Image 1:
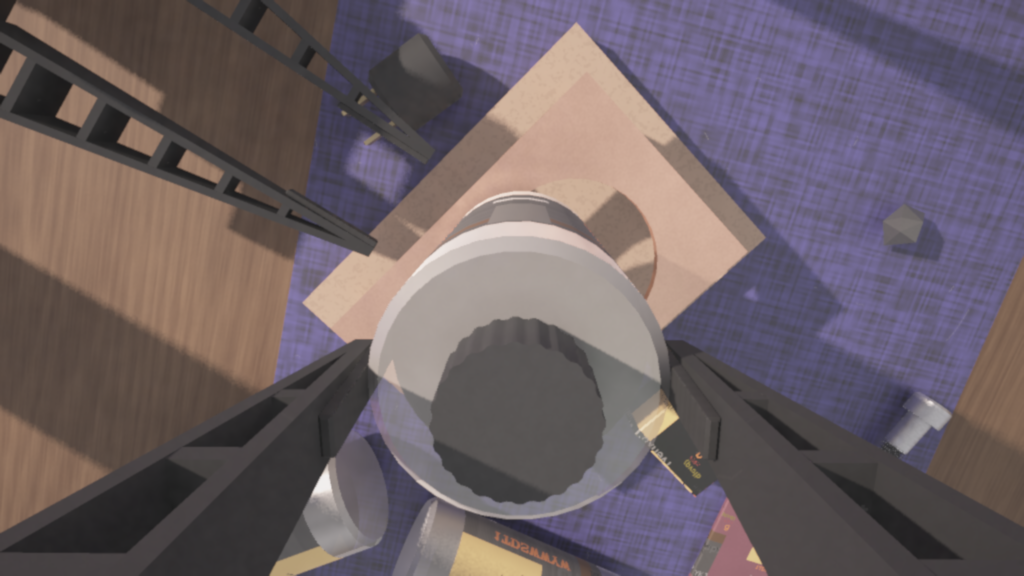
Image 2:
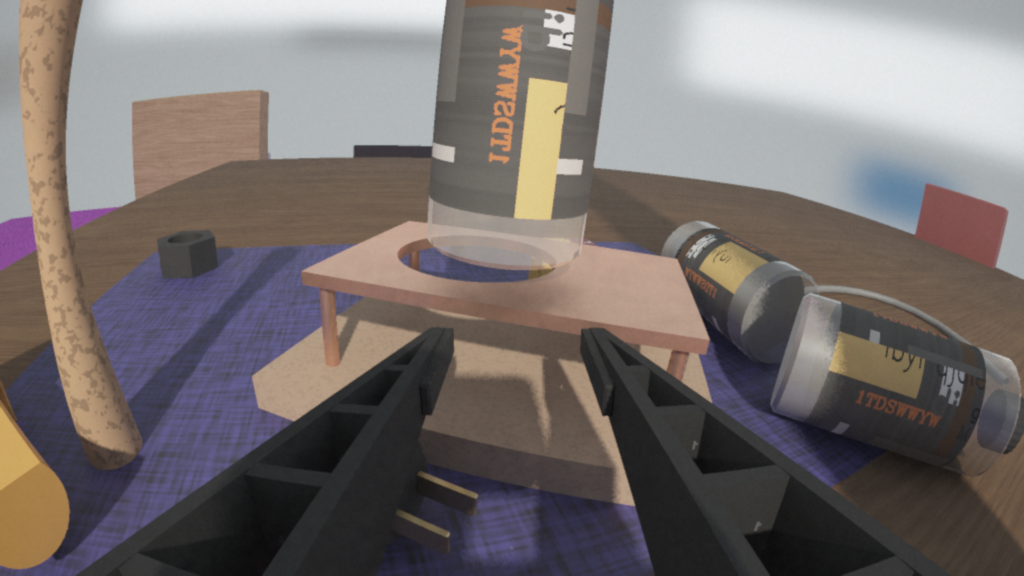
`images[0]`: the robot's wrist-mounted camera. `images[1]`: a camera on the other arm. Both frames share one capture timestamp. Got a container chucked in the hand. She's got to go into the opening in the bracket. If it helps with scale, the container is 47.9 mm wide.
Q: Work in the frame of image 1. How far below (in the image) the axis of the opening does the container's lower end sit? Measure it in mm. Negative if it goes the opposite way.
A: -0.5

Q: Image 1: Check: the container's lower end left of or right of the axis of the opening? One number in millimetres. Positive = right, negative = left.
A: -17.3

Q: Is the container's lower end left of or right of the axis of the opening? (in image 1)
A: left

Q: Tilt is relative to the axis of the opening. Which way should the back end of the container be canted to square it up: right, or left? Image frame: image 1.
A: It should be canted right.

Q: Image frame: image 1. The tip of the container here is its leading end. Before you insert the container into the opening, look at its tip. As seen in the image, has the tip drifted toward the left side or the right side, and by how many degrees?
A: The right side, 2 degrees
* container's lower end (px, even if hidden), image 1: (521,267)
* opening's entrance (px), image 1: (573,264)
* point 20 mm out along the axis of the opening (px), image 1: (581,276)
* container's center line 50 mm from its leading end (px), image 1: (520,309)
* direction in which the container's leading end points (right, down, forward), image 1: [0.02, -0.23, 0.97]
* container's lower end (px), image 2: (503,245)
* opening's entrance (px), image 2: (477,255)
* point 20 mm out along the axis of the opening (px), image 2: (481,198)
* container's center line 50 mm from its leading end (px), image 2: (520,83)
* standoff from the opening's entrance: 8.2 mm
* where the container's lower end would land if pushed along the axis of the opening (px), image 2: (501,270)
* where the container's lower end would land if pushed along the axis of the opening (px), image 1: (520,262)

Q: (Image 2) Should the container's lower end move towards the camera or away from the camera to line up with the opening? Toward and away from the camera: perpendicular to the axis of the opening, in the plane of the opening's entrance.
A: away
